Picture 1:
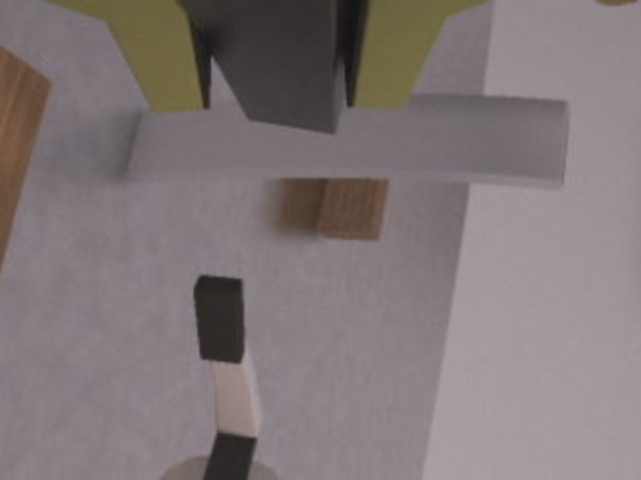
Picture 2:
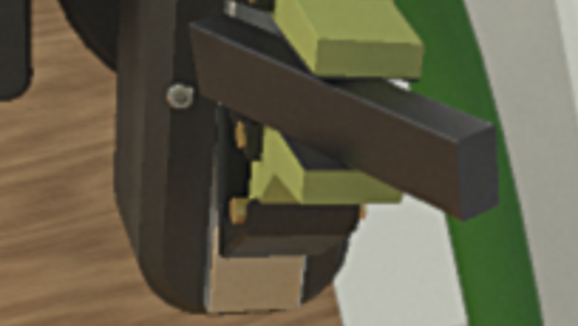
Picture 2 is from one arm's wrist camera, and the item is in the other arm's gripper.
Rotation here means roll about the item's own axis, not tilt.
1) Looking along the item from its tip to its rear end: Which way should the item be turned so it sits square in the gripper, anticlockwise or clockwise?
clockwise
